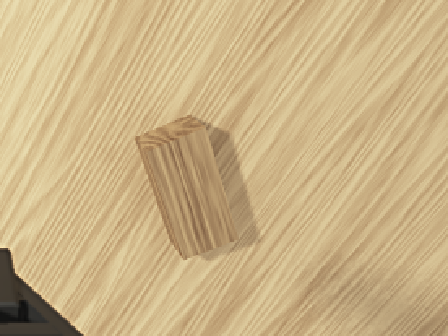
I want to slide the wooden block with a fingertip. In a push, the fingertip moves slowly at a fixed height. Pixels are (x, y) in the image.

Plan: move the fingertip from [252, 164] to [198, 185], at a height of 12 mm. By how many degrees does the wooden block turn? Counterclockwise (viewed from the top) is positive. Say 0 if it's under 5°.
0
